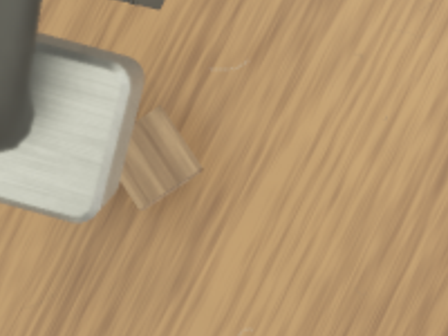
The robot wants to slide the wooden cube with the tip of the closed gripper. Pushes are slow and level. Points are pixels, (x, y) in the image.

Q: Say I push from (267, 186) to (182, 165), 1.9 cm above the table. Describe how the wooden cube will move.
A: It slides along with almost no turn.
